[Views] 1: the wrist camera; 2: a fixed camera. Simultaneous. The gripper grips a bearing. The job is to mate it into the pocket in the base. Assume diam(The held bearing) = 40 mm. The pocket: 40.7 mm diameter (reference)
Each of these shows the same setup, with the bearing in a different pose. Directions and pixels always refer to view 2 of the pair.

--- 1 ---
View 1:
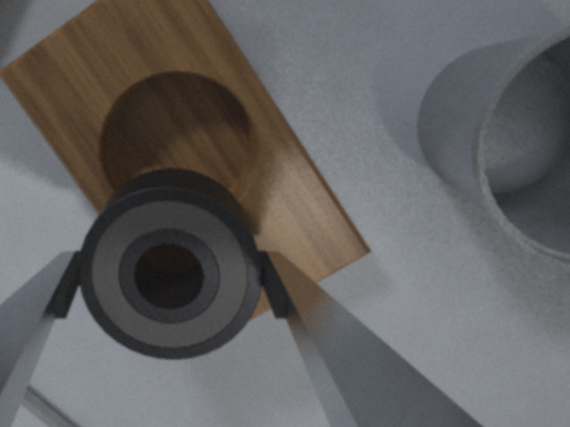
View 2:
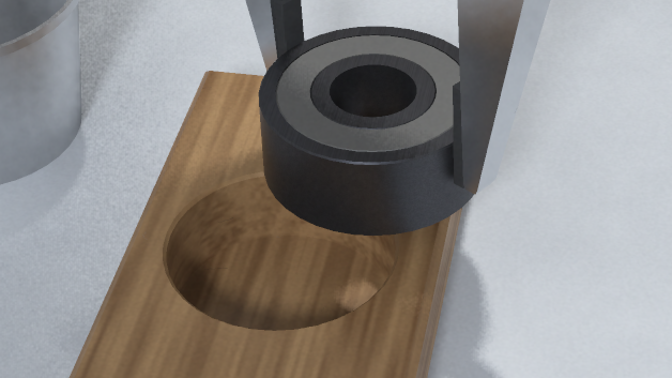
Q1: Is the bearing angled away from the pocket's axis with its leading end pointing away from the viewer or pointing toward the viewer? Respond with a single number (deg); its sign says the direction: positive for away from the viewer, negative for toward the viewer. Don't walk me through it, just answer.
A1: 0
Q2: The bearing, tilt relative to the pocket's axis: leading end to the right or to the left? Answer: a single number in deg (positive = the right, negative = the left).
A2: 0
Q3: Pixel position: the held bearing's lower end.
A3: (373, 161)
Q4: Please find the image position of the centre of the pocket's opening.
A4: (280, 245)
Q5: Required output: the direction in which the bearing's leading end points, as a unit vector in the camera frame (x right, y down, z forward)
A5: [0.04, 0.73, 0.68]
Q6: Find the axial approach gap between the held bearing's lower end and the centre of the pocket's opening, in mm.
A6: 6 mm

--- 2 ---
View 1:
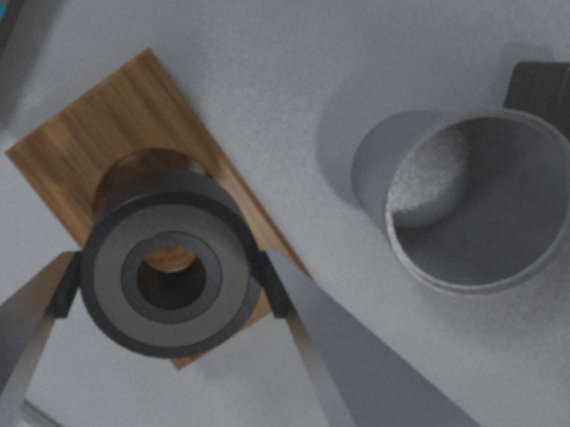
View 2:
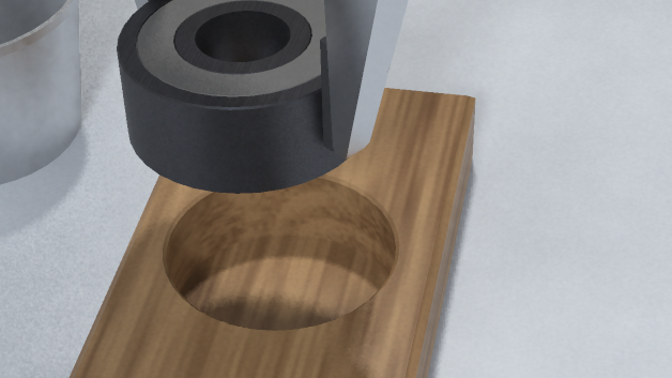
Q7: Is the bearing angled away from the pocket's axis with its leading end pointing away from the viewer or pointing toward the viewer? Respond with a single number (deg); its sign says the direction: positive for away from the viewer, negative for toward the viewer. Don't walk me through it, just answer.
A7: -2
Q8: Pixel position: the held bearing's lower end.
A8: (249, 118)
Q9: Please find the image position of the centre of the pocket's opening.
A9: (280, 245)
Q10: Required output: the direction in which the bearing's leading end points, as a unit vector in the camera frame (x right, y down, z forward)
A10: [0.04, 0.76, 0.64]
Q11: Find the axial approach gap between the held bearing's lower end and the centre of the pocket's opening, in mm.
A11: 27 mm

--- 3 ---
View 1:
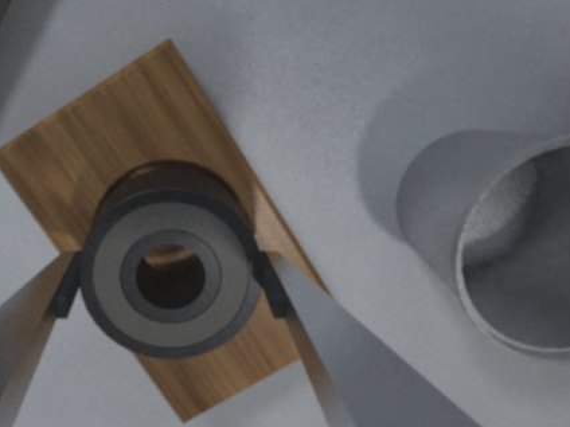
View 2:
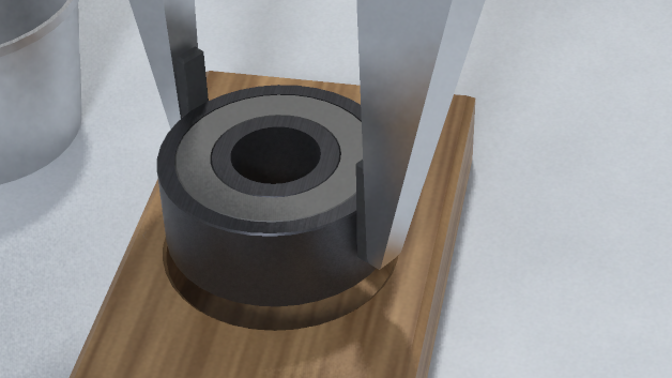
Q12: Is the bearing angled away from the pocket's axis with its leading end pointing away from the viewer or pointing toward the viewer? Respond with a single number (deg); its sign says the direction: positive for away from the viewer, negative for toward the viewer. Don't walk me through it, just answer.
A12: 0
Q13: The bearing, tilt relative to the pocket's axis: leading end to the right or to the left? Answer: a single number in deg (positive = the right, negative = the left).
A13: 0
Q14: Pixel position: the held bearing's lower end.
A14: (280, 225)
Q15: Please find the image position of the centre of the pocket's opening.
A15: (280, 245)
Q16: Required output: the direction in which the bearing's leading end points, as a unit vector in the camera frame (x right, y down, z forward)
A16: [0.04, 0.74, 0.68]
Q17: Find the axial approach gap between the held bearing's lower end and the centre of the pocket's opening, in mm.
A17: 5 mm

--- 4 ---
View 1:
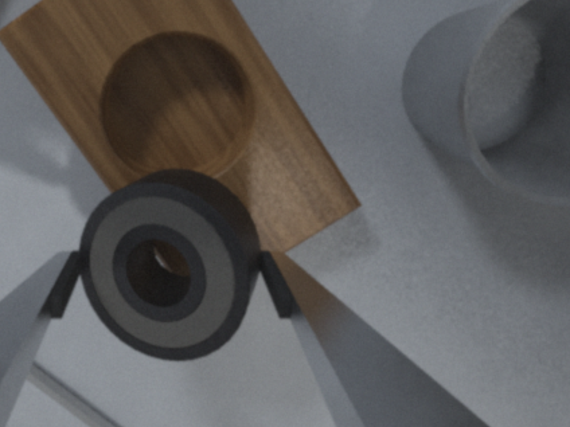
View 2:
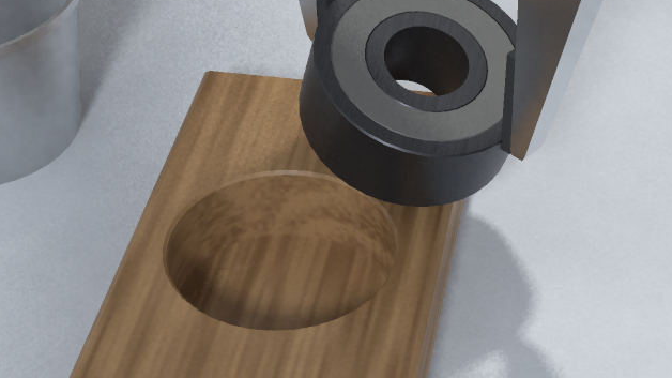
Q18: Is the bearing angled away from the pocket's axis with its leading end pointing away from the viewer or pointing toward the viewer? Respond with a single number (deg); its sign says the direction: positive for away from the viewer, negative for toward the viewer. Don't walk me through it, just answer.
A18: 17
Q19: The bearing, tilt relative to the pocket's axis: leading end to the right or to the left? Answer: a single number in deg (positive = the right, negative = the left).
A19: -11
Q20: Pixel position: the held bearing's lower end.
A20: (406, 113)
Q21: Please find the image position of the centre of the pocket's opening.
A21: (280, 245)
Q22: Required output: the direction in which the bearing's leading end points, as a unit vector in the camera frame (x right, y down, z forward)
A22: [-0.15, 0.50, 0.85]
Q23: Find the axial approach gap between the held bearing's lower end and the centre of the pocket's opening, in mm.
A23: 11 mm
